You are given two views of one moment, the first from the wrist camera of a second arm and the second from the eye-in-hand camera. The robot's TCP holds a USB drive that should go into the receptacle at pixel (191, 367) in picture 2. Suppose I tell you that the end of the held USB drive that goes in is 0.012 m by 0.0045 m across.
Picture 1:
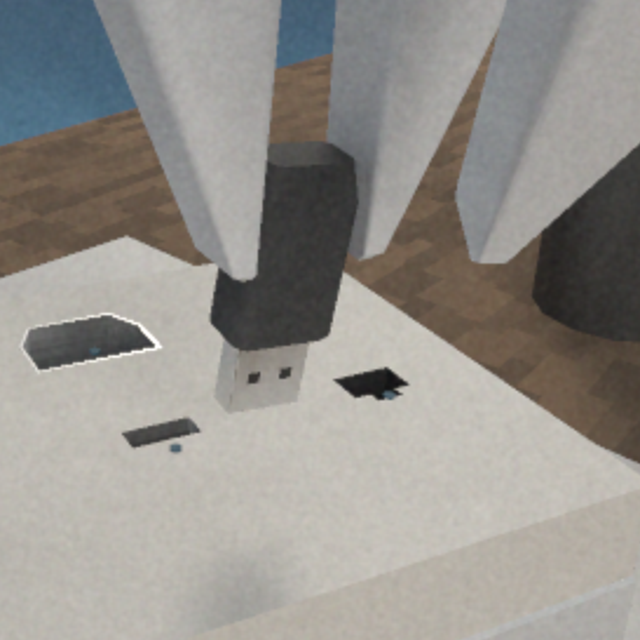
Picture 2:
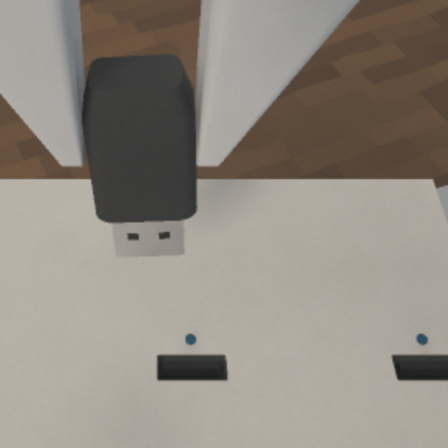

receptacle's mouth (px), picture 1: (161, 432)
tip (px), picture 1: (255, 400)
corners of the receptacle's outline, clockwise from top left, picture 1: (120, 432), (188, 416), (202, 431), (132, 448)
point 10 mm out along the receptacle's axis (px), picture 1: (163, 377)
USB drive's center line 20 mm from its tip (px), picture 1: (278, 280)
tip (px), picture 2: (150, 246)
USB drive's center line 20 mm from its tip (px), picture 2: (143, 166)
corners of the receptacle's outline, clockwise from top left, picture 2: (156, 354), (226, 354), (228, 380), (156, 380)
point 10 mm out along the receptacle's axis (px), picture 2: (195, 340)
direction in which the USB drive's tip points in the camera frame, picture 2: [0.06, 0.75, 0.66]
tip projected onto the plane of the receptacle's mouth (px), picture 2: (149, 286)
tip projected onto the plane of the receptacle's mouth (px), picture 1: (249, 476)

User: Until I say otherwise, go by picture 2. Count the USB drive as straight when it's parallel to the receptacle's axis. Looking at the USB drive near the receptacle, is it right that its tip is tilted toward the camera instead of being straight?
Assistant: Yes

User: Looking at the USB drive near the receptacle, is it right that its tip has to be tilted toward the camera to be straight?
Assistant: No

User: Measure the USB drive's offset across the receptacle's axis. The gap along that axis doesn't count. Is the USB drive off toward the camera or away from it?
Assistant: away

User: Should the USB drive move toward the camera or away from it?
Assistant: toward

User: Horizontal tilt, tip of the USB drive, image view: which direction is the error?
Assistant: Right

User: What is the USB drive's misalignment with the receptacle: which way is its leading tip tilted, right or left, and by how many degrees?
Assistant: Right, 4 degrees

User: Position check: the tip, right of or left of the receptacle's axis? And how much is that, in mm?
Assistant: 8.4 mm left

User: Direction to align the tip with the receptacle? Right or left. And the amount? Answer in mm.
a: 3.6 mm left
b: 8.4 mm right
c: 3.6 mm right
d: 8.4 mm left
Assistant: b

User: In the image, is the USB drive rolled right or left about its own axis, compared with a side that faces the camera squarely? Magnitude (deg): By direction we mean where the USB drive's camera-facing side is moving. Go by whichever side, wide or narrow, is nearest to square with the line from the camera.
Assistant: 4° left

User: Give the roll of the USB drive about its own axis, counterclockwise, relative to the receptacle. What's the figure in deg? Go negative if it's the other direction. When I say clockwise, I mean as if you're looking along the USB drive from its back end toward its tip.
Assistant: 0

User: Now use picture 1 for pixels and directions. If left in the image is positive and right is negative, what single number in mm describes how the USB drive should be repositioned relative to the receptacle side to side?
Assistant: +14.1 mm

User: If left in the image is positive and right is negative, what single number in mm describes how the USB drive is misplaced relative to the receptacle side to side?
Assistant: -14.1 mm
